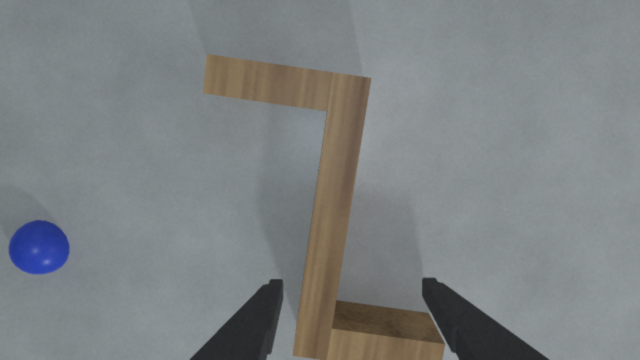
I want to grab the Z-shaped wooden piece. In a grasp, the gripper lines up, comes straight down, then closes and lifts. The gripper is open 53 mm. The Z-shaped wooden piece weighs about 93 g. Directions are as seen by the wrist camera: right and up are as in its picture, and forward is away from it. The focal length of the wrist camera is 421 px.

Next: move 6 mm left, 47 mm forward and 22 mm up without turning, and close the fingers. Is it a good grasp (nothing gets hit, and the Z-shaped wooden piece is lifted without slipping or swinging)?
Yes.
